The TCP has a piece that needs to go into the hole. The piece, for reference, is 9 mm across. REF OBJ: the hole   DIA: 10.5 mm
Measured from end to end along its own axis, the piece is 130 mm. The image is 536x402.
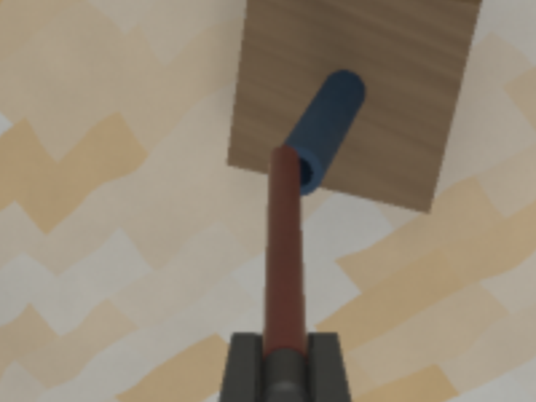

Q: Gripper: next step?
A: Swing the piece's back end 14 deg to the left, pivoting on its leading end. Shift the piece 3.5 mm to the right and 9.5 mm toward the bottom of the picture. Then slide it straight in.
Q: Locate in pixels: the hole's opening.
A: (296, 171)
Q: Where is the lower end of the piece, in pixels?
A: (283, 144)
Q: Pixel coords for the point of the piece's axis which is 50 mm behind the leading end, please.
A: (284, 216)
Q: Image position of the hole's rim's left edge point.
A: (280, 170)
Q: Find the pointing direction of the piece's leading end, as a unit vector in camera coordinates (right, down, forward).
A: [-0.02, -0.45, 0.89]
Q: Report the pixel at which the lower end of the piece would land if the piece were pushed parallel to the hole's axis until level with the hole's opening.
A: (285, 142)
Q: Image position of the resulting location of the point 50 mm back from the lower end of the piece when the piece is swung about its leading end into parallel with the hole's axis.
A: (237, 214)
